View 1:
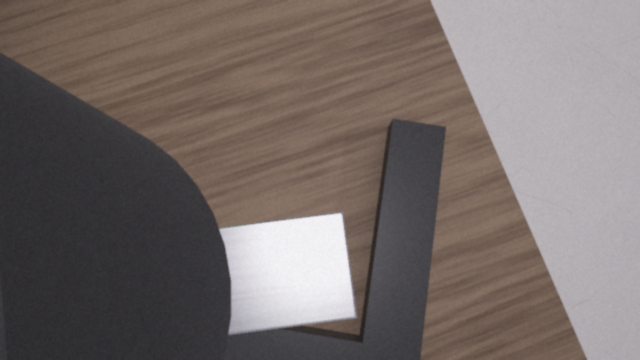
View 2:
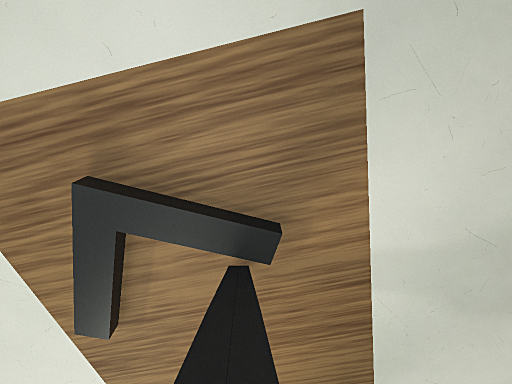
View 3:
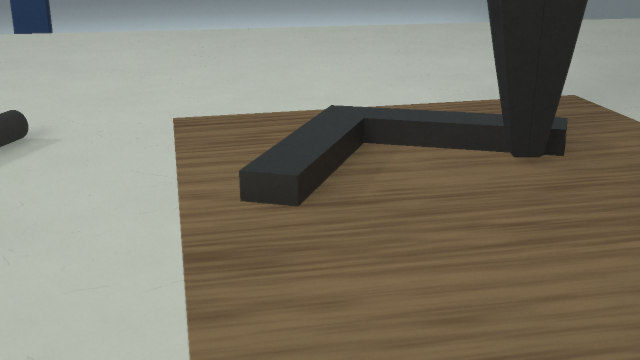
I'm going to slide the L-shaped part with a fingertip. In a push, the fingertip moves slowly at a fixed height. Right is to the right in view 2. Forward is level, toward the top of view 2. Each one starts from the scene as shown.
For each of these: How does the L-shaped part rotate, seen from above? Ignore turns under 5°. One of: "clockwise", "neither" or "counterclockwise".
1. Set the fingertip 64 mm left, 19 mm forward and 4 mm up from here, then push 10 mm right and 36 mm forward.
neither
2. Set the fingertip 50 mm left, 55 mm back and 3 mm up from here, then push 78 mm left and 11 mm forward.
clockwise
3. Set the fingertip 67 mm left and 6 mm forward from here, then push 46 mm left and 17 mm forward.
clockwise
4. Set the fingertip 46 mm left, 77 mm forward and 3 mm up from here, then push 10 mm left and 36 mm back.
neither
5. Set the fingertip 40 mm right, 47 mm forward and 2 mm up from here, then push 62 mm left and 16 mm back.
clockwise
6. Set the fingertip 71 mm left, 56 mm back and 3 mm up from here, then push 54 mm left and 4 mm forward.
clockwise
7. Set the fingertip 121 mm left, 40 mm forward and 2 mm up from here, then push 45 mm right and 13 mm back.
neither
